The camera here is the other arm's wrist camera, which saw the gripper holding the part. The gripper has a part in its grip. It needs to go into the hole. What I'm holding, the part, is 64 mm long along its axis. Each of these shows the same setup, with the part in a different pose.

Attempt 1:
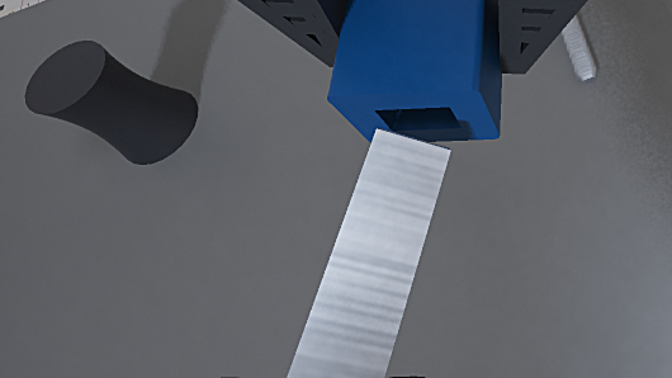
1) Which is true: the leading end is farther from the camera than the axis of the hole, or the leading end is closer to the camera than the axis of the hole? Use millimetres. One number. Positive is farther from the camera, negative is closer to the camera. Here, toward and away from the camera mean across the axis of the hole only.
-2.3

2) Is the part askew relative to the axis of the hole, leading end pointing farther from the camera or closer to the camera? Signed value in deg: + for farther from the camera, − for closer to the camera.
-5

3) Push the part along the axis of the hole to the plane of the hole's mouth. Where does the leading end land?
(415, 113)

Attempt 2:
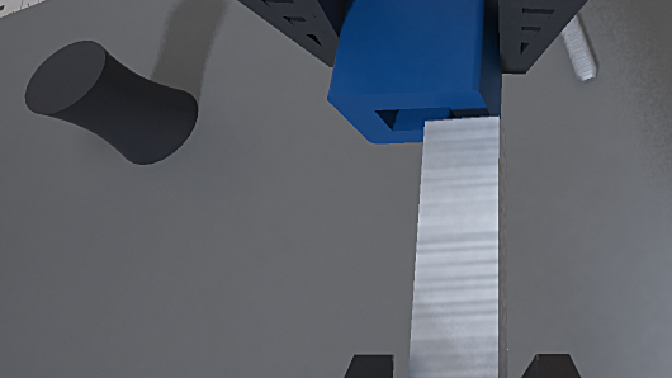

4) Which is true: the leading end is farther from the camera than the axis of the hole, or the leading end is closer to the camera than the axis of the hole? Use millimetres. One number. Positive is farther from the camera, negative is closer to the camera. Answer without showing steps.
-3.8

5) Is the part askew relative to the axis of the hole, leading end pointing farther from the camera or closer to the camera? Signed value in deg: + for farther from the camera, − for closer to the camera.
-1

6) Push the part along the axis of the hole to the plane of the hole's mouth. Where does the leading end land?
(468, 113)

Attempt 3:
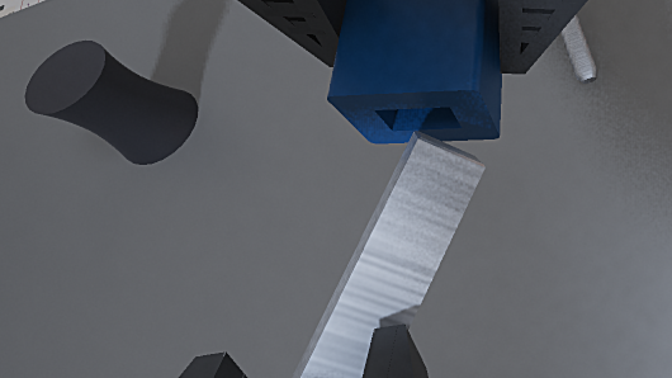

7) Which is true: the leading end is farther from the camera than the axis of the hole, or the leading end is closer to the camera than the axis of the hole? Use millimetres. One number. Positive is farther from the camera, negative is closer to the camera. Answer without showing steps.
-1.2

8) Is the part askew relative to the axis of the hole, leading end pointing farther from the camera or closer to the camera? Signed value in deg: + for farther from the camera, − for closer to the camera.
-26

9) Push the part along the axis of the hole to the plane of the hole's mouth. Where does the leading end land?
(452, 119)

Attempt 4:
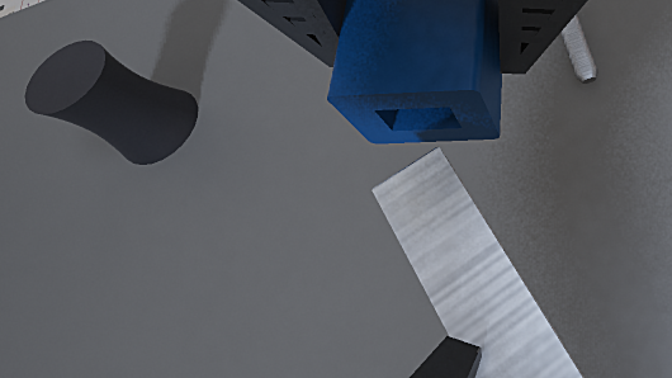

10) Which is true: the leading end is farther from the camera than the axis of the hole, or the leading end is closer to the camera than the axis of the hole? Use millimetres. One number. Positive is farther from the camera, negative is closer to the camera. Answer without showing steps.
-0.3

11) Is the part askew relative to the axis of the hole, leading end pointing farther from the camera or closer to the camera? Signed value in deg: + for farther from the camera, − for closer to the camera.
13

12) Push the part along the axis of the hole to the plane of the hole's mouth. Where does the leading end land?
(419, 118)

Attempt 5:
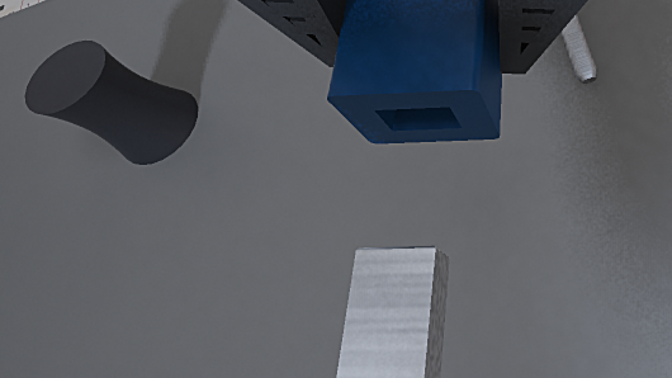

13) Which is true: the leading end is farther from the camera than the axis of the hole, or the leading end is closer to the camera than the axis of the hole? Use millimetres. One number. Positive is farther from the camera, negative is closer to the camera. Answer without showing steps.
0.0

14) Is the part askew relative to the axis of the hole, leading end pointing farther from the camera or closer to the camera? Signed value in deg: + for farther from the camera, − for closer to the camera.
0

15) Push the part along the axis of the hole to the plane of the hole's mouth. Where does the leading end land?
(419, 119)

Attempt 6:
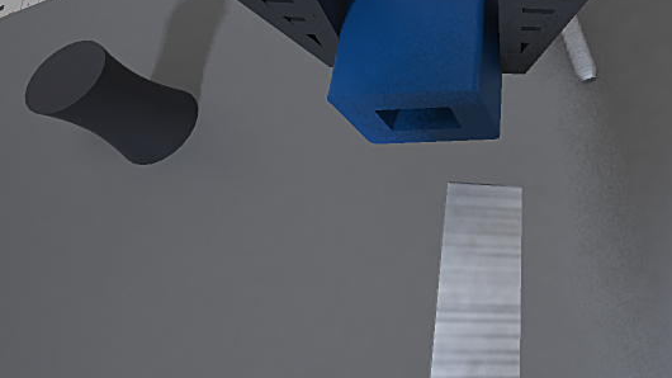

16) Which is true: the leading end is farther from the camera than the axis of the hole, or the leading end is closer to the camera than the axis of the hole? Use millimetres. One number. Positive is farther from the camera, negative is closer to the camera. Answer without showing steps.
1.0

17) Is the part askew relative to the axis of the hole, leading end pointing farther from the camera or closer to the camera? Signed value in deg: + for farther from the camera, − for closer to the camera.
5

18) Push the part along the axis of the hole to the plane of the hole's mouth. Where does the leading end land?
(485, 126)

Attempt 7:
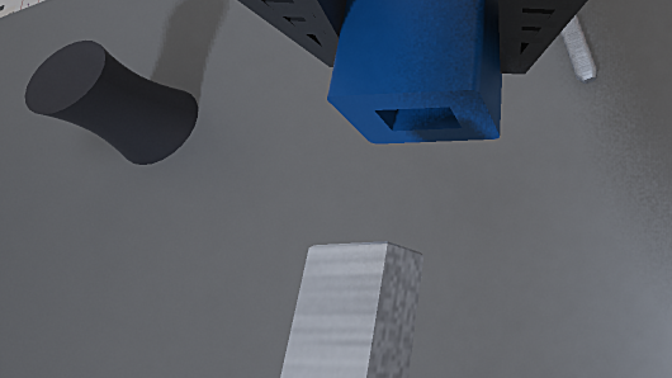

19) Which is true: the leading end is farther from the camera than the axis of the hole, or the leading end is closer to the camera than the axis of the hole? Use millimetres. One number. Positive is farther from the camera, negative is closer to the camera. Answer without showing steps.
-11.5

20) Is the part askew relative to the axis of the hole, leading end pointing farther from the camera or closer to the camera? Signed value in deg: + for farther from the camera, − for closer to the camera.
-1

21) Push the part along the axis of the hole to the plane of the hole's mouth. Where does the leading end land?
(391, 85)

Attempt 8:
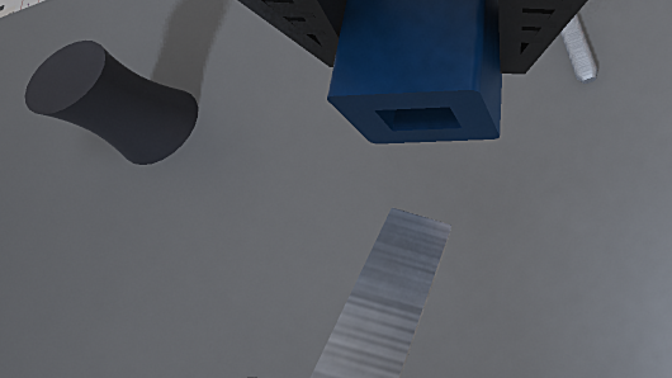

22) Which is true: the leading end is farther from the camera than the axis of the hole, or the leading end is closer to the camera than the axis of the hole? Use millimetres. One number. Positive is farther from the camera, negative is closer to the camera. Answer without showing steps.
22.1

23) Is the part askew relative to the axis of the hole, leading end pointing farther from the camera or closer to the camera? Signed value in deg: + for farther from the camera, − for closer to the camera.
26

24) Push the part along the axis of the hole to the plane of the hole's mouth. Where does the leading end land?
(425, 163)
